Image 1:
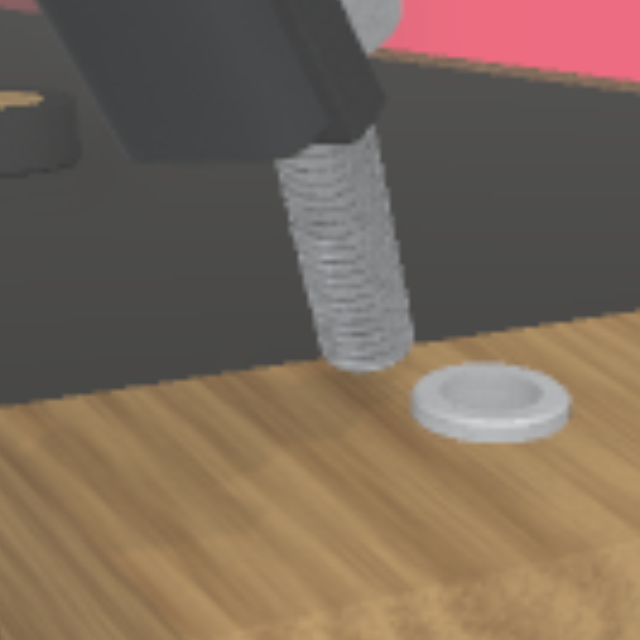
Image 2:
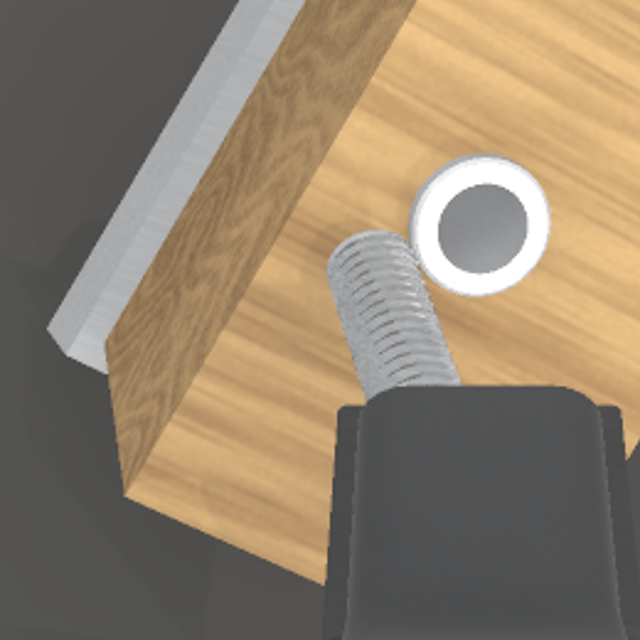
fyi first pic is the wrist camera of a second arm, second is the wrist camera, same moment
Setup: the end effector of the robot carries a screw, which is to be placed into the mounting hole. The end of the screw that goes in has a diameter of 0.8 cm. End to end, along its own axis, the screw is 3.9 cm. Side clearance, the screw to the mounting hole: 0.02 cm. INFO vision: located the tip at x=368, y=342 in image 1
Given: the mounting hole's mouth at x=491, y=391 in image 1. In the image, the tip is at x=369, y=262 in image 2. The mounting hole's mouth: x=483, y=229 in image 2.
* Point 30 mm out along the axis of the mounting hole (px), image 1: x=505, y=32
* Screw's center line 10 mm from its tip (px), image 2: x=396, y=341
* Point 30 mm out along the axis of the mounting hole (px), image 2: x=589, y=354
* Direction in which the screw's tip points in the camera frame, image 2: [-0.26, -0.53, 0.81]
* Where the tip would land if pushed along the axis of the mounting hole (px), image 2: x=364, y=254
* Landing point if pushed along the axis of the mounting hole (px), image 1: x=368, y=366

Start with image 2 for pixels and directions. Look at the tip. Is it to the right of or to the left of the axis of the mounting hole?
Left

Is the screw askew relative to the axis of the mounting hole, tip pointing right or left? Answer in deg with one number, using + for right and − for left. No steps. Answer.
-2

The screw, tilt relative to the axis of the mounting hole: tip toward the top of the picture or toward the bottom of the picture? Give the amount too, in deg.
Up, 22 degrees

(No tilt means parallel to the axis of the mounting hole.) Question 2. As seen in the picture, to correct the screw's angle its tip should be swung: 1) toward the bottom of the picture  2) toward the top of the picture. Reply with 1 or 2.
1

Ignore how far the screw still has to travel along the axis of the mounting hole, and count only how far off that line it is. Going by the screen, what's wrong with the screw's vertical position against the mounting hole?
It's low

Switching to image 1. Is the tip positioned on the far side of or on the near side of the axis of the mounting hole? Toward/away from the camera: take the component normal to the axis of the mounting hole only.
Far side

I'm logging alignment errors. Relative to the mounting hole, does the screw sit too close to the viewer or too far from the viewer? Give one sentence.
It sits too far from the viewer.
